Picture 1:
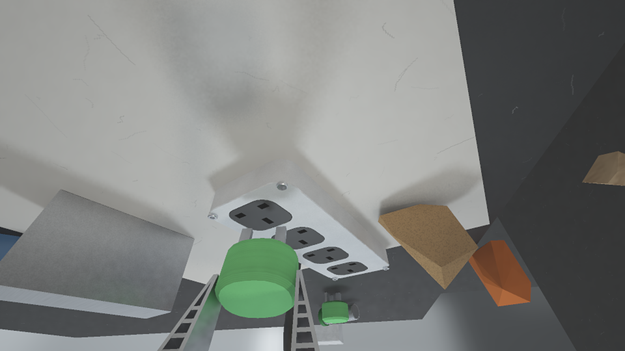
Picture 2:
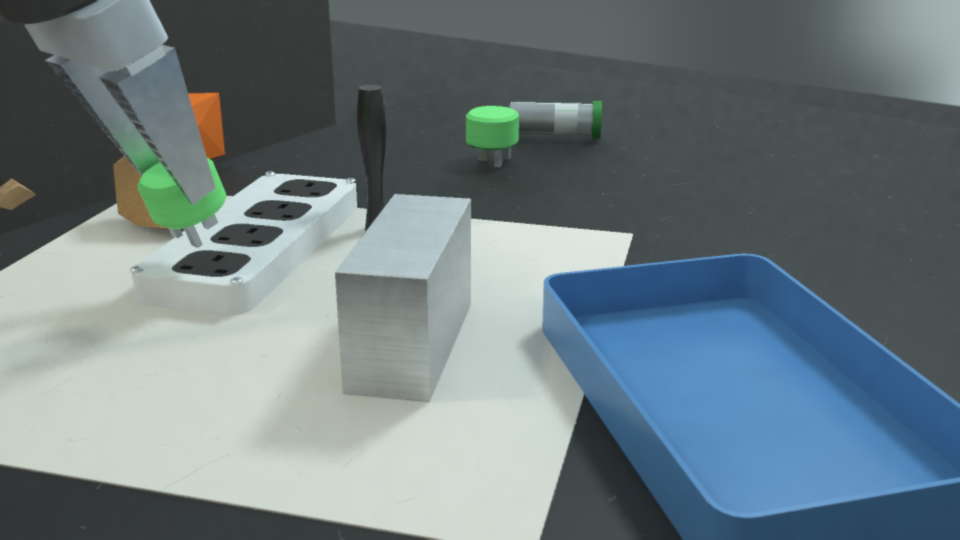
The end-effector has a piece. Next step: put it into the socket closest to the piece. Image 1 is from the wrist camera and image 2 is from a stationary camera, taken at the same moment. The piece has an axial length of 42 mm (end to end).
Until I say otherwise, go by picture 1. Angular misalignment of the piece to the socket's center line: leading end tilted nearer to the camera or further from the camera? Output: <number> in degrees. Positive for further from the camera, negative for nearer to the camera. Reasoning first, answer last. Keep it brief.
If it were straight, the piece would be seen about 65° from end-on
It's seen about 49° from end-on
Its back end leans 65 - 49 = 16° nearer to the camera, so its leading end points further from the camera
Answer: 16
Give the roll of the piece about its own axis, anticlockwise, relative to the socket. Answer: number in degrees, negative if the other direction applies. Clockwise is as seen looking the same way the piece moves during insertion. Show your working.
Across its leading end, its midline runs from [246, 239] to [288, 237]
Matched to the socket, that would run from [251, 246] to [283, 230]
So it's rolled about 31° clockwise
Answer: -31
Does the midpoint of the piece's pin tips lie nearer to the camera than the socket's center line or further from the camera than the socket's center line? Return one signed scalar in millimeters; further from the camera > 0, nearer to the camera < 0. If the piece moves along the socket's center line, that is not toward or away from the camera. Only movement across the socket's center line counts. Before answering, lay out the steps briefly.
Picture 1: leading end at [267, 238], socket at [260, 216]
Picture 2: leading end at [200, 232], socket at [211, 263]
Let g be the gap along the axis, d the offset away from picture 1's camera, and s the offset to the right in picture 1
s ≈ 6.2 mm
In picture 1 it looks 14.2 mm out along the axis: 0.87 g + 0.49 d - 0.01 s = 14.2
In picture 2 it looks -4.0 mm across the axis (right is positive): 0.97 d - 0.23 s = -4.0
Solving: g = 17.9 mm, d = -2.7 mm
Answer: -2.7
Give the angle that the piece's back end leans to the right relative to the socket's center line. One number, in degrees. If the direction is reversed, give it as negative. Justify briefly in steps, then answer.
Leading end at [267, 238]
30 mm back along its center line: [259, 279]
If it were straight, that would be at [261, 286]
The difference has a component of 2.8 px to the left
At about 1.75 px/mm, that's 2.8 / 1.75 = 1.6 mm
Its back end leans asin(1.6 / 30) = 3° that way, so its leading end points to the right
Answer: -3
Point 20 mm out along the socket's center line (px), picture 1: [257, 242]
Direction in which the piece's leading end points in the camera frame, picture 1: [-0.02, -0.56, 0.83]
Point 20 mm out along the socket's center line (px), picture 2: [207, 231]
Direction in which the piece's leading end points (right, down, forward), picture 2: [0.21, 0.80, 0.56]
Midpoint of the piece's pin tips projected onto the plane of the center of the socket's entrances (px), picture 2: [204, 260]
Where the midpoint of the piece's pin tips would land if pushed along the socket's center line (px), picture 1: [269, 215]
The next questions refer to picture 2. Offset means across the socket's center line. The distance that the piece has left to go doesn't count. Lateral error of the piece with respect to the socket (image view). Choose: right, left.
Left
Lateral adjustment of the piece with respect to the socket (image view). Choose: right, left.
Right
